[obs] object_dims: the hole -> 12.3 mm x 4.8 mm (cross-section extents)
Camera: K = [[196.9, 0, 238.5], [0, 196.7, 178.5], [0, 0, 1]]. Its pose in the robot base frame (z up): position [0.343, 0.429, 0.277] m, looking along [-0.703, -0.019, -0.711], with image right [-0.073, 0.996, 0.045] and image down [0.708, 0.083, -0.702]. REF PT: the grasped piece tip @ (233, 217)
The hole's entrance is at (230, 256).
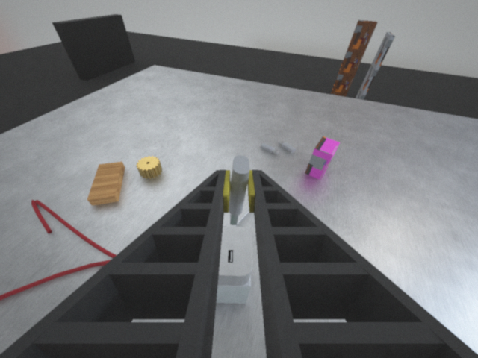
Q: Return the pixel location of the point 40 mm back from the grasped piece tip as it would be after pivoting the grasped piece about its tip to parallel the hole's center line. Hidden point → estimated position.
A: (235, 173)

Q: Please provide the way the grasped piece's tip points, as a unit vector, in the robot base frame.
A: [0.08, -0.06, -1.00]

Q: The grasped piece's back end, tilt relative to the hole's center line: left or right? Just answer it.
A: Right

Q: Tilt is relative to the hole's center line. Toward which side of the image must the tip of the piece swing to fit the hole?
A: Right

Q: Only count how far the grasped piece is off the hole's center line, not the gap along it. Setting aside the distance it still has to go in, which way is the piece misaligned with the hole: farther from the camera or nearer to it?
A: Nearer

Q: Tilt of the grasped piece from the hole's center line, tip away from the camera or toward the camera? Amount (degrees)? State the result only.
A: Toward, 4°

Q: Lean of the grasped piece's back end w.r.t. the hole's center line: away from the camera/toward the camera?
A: Away

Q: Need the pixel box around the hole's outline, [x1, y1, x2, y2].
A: [227, 249, 233, 262]

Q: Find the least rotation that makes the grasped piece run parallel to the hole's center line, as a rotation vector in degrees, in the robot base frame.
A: [3, 4, 0]

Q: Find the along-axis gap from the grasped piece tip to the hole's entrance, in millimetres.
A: 74.3 mm

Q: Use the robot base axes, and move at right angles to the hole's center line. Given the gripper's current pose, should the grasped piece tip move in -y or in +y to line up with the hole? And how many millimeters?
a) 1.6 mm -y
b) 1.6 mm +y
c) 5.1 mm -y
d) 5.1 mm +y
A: a

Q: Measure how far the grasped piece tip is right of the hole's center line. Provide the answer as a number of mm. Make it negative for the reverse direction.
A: 1.2

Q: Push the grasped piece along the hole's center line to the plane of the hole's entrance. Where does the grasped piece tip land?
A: (231, 263)
